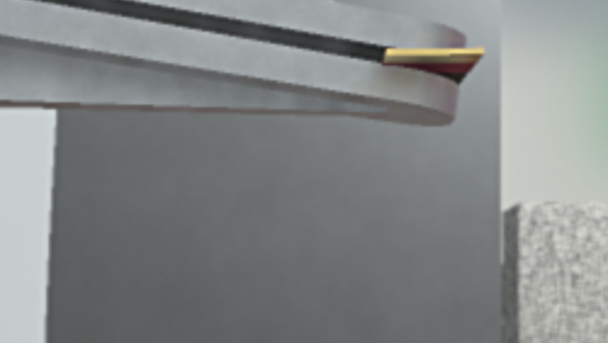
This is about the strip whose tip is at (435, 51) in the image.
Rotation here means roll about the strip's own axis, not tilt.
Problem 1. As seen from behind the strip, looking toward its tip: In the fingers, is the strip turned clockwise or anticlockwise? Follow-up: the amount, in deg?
Clockwise, 11°
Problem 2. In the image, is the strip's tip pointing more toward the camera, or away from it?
Toward
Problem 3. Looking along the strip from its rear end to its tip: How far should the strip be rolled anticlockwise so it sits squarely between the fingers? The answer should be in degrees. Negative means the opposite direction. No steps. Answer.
+11
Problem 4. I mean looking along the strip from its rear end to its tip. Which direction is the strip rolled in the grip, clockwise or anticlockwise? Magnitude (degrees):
Clockwise, 11°
